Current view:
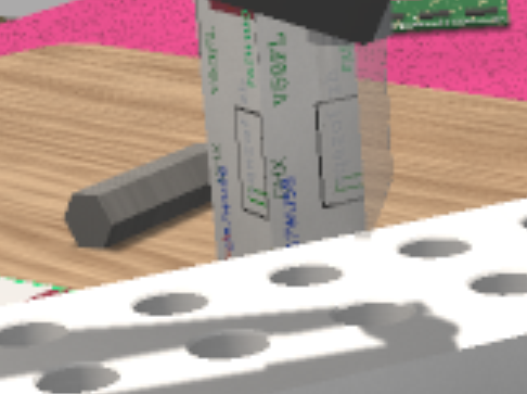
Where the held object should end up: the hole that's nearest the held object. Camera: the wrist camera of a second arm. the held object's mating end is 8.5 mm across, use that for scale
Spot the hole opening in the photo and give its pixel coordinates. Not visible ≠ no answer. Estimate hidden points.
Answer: (372, 311)
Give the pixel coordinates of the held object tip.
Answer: (362, 237)
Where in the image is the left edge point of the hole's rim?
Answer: (332, 314)
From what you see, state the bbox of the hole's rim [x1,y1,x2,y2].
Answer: [332, 299, 412, 325]
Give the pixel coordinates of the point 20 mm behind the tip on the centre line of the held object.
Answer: (352, 83)
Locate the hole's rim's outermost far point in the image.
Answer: (371, 299)
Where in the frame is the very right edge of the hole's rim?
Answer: (412, 309)
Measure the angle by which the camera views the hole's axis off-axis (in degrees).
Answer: 71.0 degrees
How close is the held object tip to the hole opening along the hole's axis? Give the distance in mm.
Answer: 10.2 mm
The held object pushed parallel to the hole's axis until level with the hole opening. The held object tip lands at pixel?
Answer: (367, 312)
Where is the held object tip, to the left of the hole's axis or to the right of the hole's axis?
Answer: Left
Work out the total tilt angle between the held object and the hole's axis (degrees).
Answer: 0.0 degrees
